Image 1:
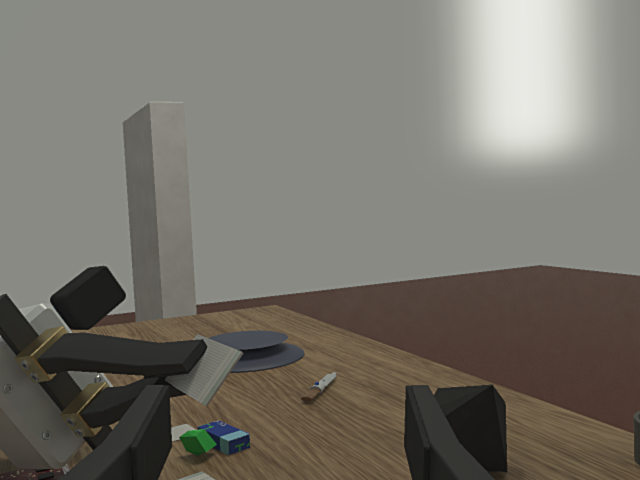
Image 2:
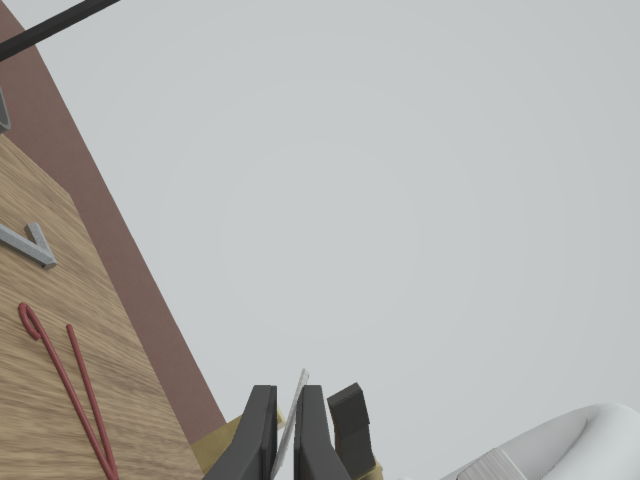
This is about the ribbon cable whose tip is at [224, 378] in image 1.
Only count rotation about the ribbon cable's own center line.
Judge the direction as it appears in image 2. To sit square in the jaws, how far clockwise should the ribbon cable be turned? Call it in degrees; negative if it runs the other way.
-17
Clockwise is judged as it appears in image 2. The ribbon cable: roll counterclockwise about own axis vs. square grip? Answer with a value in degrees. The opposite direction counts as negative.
-17
